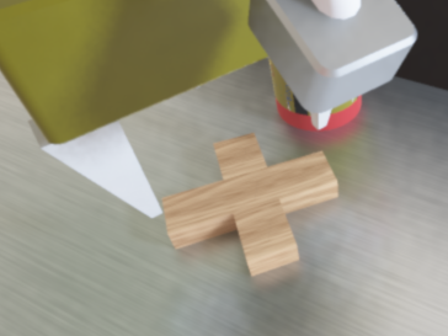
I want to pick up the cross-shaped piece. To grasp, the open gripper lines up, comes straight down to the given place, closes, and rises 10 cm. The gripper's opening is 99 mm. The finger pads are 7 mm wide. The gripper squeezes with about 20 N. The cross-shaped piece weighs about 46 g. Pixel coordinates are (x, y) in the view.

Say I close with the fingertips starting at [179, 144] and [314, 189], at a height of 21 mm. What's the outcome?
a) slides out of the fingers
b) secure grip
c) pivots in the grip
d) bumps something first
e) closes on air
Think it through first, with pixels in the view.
Way in: clear.
Between the pads: nothing. They close 5 mm short of it.
Answer: e
